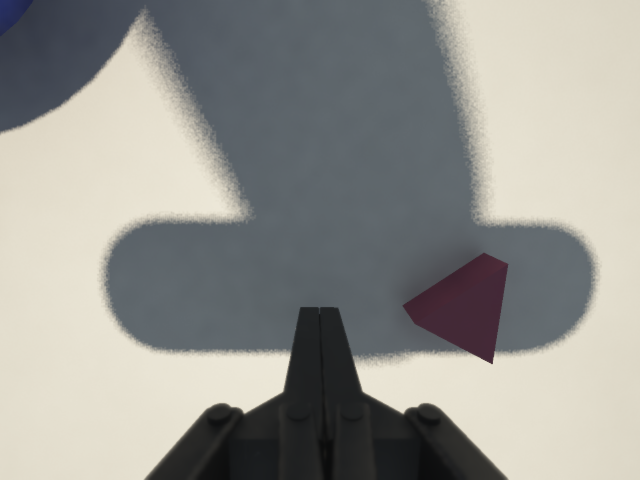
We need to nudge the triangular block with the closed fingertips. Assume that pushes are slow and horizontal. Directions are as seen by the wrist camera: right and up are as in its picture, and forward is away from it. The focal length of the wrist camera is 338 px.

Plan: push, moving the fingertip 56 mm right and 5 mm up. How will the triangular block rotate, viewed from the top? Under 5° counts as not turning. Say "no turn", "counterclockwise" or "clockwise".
no turn

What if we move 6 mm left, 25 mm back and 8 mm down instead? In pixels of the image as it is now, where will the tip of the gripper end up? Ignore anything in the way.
[298, 380]

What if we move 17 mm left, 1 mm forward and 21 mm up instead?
[273, 274]
